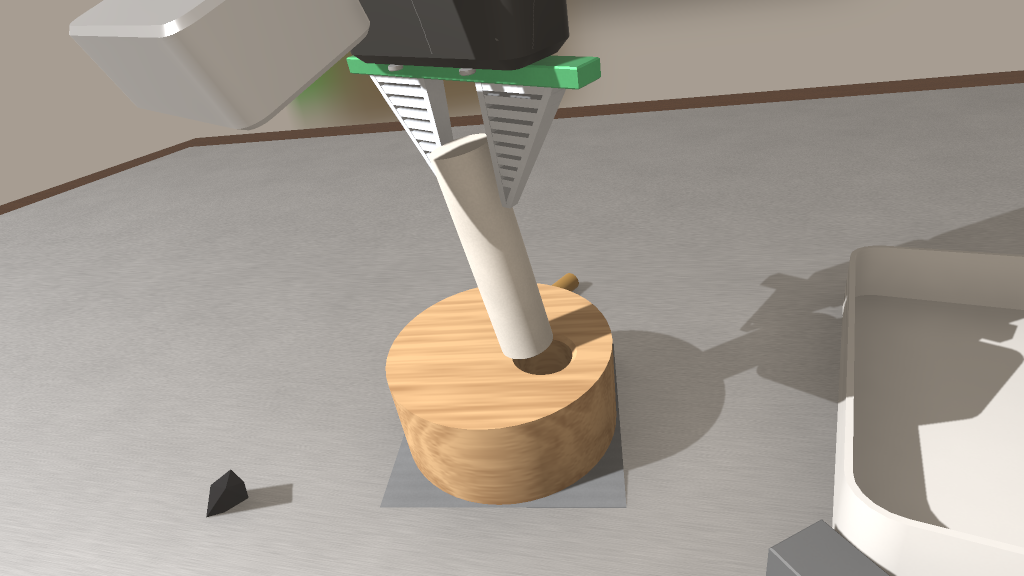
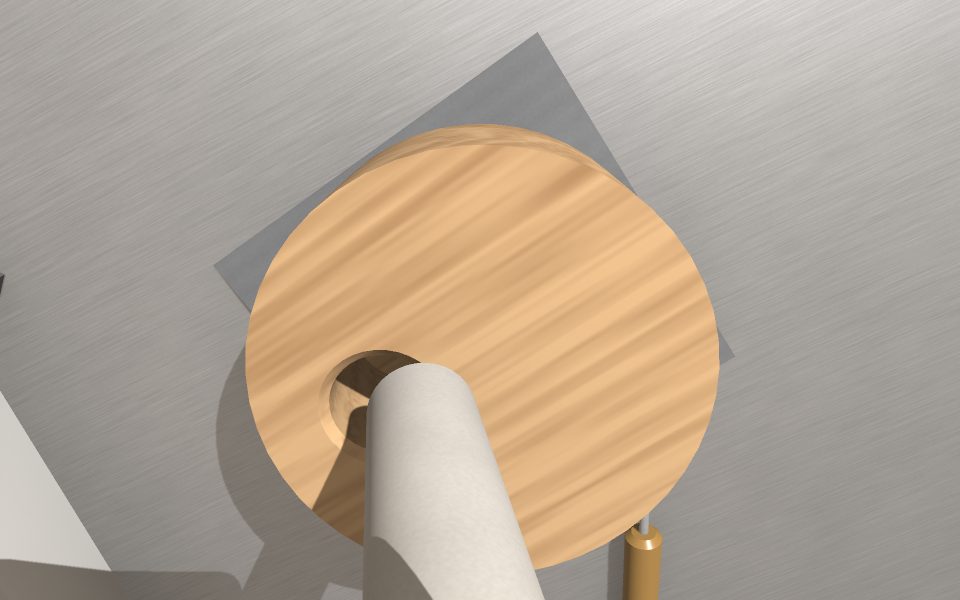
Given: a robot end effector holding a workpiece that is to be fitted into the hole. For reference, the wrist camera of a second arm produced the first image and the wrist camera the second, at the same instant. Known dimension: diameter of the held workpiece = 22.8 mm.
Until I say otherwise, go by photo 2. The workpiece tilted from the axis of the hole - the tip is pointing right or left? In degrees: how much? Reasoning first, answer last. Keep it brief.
Tip at (421, 412)
50 mm back along its center line: (445, 561)
If it were straight, that would be at (395, 584)
The difference has a component of 43.7 px right
At about 7.09 px/mm, that's 43.7 / 7.09 = 6.2 mm
Its tail end leans asin(6.2 / 50) = 7° that way, so its tip points left
So: Left, 7°
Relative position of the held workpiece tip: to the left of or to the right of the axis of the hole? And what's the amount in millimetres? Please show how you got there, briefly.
Tip at (421, 412), hole at (382, 409)
Gap along the axis ≈ 1.8 mm
Pushed straight in, it lands at (422, 408)
Its miss has a component of 38.6 px right
Scale that way ≈ 4.72 px/mm
Offset = 38.6 / 4.72 = 8.2 mm
So: Right, 8.2 mm
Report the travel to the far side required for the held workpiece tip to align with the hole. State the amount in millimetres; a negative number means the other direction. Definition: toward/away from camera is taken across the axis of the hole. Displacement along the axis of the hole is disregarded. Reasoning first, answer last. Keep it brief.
Photo 2: tip at (421, 412), hole at (382, 409)
Photo 1: tip at (527, 343), hole at (544, 352)
Let g be the gap along the axis, d the offset away from photo 2's camera, and s the offset to the right in photo 2
s ≈ 8.2 mm
In photo 2 it looks -1.3 mm out along the axis: 0.49 g + 0.87 d - 0.05 s = -1.3
In photo 1 it looks 4.9 mm out along the axis: 0.77 g + 0.37 d + 0.52 s = 4.9
Solving: g = 1.8 mm, d = -2.0 mm
So: 2.0
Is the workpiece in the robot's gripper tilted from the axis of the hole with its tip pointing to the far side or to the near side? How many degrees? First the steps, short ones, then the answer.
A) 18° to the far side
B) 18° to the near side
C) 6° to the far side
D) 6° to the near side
Tip at (421, 412)
50 mm back along its center line: (445, 561)
If it were straight, that would be at (395, 584)
The difference has a component of 27.8 px to the near side
At about 5.79 px/mm, that's 27.8 / 5.79 = 4.8 mm
Its tail end leans asin(4.8 / 50) = 6° that way, so its tip points to the far side
So: C
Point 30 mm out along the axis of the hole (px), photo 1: (536, 294)
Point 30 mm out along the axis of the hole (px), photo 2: (360, 493)
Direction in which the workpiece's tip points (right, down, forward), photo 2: [-0.15, -0.26, 0.95]
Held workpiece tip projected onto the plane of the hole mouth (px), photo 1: (528, 346)
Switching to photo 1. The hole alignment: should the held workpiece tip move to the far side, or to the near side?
Near side
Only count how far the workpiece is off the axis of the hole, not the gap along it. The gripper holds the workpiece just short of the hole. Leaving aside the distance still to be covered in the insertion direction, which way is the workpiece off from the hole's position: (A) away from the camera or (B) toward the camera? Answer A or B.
A
